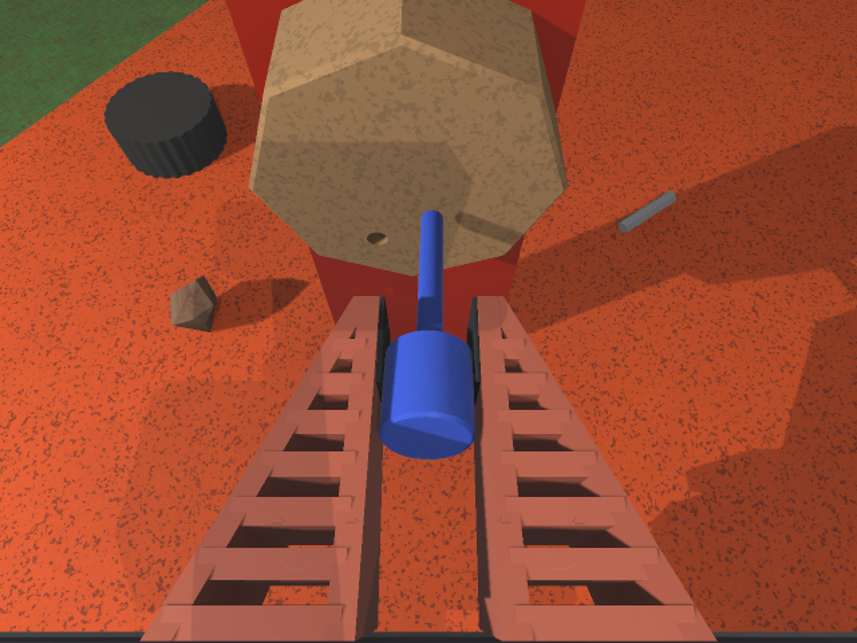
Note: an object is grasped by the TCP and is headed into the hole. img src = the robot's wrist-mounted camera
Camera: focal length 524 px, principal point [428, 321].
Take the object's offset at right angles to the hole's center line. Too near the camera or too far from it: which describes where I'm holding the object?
Too near the camera.
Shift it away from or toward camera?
Away
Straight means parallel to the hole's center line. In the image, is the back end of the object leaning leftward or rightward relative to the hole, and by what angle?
Leftward, 2°
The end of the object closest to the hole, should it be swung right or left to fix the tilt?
It should be swung left.
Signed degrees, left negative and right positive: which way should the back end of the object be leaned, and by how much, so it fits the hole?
+2°
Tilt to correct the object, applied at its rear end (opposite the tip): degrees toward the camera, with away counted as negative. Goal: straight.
-12°
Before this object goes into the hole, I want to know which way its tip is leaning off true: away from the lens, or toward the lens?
Away from the lens
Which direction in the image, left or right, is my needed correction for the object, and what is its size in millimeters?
Left, 11.3 mm
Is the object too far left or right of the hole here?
right
